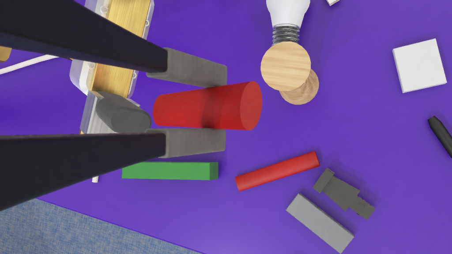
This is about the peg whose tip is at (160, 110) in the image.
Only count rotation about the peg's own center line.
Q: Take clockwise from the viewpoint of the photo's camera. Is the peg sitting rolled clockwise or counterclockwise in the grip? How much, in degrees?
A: 6° clockwise
